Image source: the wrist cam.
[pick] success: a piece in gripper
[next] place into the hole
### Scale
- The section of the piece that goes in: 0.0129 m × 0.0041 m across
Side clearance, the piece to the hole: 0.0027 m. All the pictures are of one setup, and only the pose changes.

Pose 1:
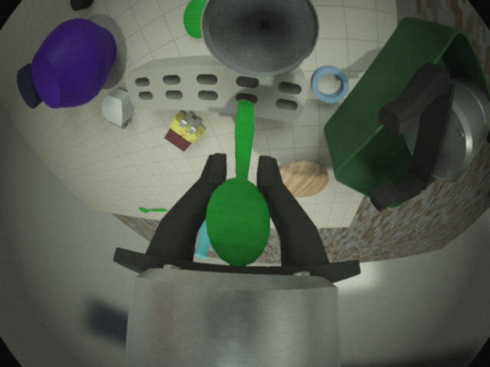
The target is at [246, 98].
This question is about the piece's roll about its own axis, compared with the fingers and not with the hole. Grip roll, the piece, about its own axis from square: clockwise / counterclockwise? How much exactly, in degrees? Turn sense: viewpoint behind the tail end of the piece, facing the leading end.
15° clockwise
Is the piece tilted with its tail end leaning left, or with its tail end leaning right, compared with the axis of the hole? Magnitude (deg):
8° right
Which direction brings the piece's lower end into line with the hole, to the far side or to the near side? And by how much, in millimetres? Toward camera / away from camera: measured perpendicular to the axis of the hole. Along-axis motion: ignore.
2 mm to the near side
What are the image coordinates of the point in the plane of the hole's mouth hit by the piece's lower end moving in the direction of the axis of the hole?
[246, 100]

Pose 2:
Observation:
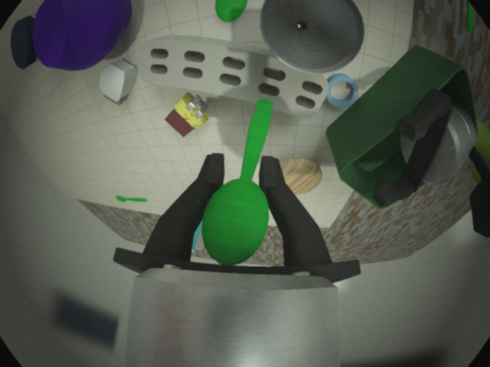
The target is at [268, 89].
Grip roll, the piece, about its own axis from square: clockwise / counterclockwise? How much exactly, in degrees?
0°
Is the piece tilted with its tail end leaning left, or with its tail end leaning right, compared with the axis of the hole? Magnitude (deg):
5° left
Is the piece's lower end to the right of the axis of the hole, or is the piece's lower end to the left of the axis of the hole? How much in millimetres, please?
2 mm left
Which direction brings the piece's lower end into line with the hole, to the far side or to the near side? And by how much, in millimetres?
7 mm to the near side
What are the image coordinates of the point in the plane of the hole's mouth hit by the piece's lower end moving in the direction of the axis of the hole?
[266, 96]

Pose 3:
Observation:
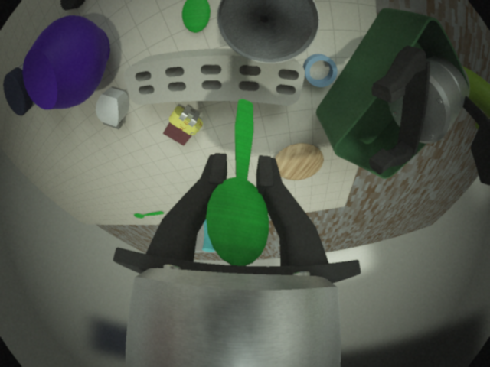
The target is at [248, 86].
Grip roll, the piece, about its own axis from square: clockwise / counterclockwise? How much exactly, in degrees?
19° clockwise
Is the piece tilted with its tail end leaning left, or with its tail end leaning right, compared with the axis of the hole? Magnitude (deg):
0°
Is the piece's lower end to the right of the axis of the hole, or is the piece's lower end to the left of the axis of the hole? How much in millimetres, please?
2 mm left
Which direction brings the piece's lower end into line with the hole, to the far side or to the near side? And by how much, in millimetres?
7 mm to the near side
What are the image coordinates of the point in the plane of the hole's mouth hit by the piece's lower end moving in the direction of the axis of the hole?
[246, 92]

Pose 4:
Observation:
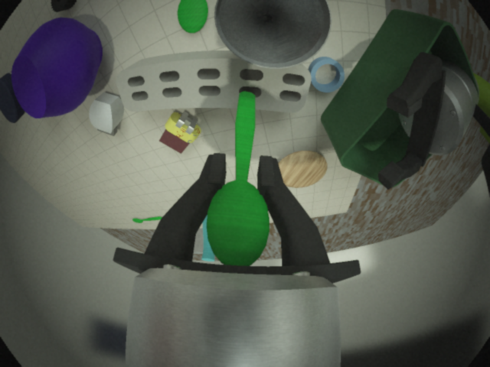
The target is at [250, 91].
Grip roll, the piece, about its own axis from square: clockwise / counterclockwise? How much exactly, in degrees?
9° clockwise
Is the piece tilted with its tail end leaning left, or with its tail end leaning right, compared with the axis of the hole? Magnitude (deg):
1° left
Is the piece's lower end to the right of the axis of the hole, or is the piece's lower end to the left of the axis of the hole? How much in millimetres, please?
2 mm left
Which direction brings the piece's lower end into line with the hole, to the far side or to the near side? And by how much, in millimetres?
0 mm
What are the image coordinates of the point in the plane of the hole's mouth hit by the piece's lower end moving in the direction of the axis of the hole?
[247, 91]

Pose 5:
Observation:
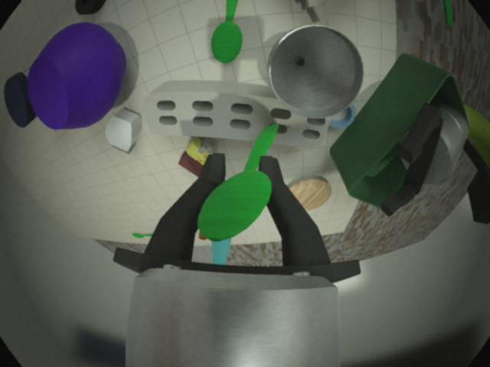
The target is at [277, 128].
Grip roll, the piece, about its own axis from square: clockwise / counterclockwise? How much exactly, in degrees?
22° counterclockwise
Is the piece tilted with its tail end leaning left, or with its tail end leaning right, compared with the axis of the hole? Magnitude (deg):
10° left
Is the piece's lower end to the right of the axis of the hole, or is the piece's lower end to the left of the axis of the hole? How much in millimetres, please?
4 mm left
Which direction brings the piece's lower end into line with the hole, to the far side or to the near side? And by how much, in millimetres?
5 mm to the far side
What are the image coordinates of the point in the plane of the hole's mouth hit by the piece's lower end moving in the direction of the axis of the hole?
[271, 125]

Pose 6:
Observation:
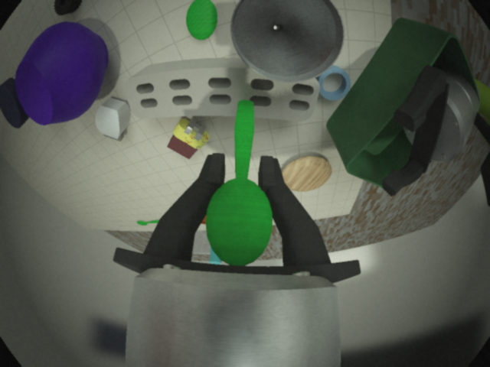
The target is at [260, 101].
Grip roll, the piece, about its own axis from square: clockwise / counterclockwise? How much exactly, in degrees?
1° clockwise
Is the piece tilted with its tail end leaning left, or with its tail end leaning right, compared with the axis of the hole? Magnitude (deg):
0°
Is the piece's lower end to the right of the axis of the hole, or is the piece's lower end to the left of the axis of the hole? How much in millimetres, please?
12 mm left
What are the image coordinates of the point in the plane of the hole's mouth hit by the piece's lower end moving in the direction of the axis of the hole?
[245, 101]

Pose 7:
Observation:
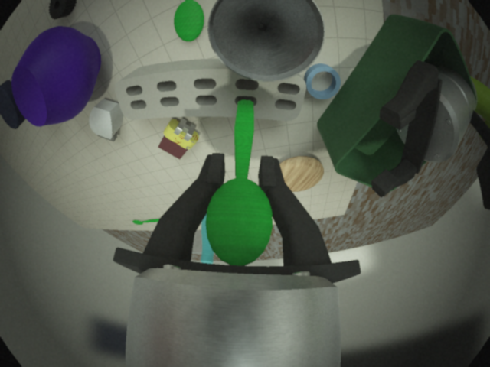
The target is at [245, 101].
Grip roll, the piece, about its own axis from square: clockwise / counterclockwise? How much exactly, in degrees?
0°
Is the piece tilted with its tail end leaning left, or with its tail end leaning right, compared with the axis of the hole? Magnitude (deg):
0°
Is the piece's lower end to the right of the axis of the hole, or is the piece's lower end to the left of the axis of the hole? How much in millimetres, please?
0 mm
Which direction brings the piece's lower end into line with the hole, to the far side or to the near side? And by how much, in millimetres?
0 mm
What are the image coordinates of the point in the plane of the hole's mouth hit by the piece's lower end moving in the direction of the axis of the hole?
[245, 101]

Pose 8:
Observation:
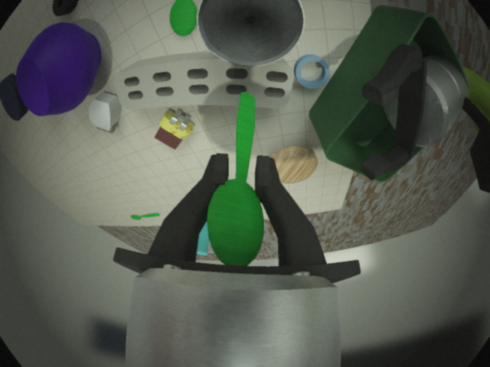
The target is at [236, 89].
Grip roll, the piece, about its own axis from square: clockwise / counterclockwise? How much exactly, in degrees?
28° clockwise
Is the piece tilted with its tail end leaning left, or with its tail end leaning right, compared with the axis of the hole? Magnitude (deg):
1° left
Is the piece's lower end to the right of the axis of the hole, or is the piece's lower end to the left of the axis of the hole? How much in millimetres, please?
10 mm right
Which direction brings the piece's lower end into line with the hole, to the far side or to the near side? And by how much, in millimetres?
2 mm to the far side
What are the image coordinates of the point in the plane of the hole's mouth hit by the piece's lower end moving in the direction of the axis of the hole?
[248, 88]
